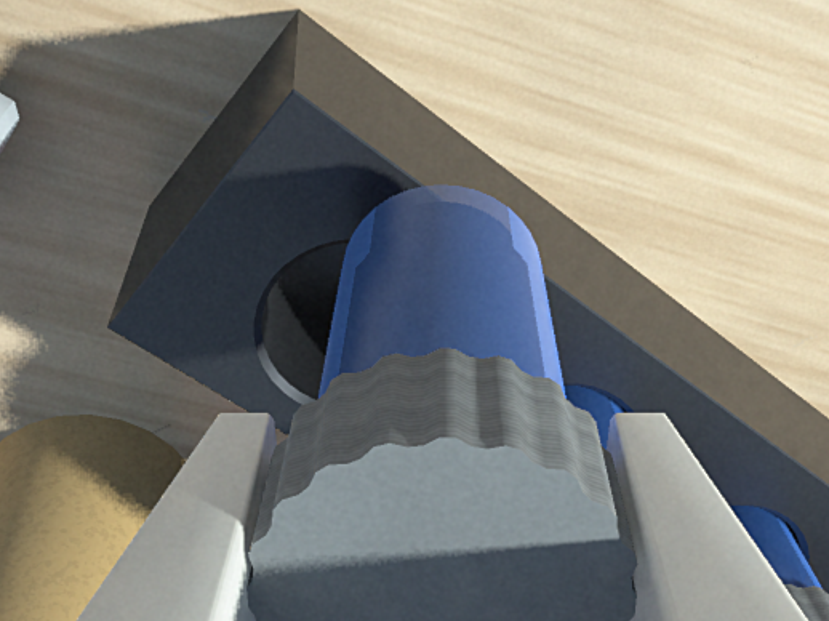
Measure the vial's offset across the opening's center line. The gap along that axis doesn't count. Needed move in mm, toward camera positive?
-14 mm

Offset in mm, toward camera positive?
14 mm

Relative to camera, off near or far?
Near

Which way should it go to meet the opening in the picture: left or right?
Left

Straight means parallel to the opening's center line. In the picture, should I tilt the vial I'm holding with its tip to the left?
Yes

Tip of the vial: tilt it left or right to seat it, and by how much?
Left by 5°

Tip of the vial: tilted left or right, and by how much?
Right by 5°
